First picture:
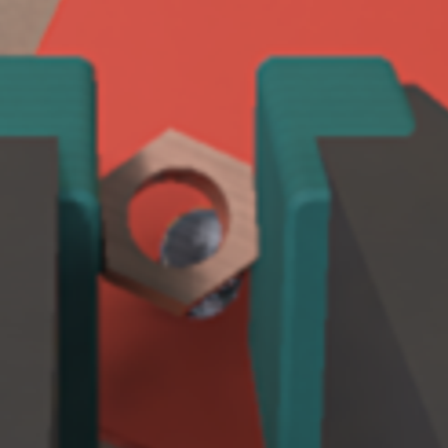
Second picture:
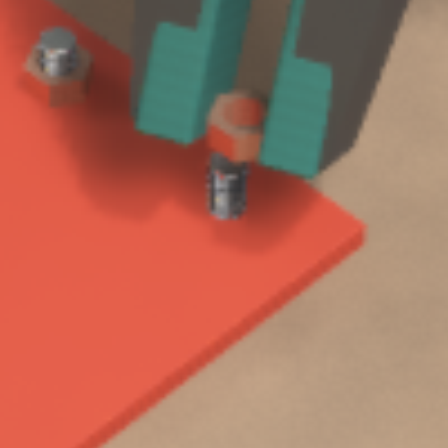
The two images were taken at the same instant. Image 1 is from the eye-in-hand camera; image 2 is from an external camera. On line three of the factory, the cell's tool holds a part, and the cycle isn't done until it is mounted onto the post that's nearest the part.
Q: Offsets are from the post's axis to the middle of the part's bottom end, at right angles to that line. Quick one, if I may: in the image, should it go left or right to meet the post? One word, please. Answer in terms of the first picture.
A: right

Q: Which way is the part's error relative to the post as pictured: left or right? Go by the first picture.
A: Left
